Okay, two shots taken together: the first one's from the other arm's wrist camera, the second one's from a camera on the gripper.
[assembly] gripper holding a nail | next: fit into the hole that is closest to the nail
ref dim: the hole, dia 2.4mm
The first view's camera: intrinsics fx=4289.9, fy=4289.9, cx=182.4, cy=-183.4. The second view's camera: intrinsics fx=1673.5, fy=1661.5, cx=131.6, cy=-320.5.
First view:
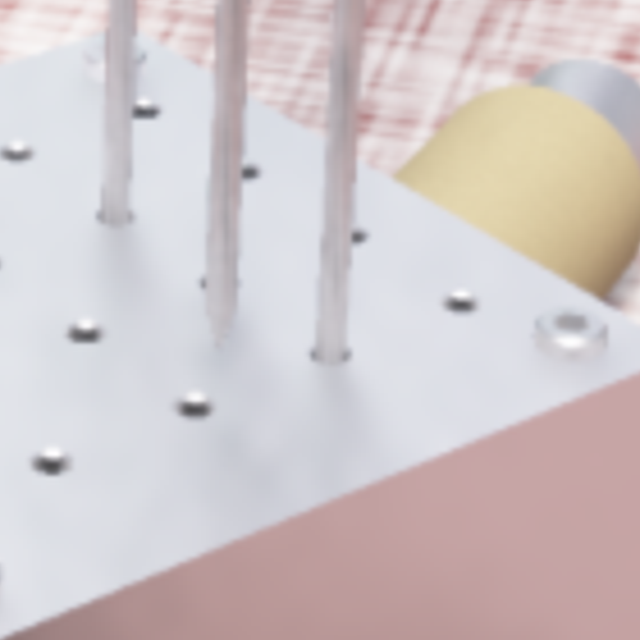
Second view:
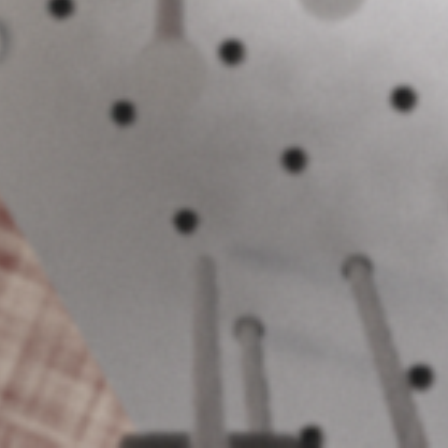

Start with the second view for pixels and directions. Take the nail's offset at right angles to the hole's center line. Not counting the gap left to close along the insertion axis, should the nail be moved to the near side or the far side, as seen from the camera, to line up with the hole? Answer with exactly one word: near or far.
near

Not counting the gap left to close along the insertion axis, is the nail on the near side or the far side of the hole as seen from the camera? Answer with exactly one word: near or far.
far

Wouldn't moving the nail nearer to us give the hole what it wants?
Yes

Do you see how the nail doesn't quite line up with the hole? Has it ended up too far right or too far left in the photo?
It's ended up too far right.
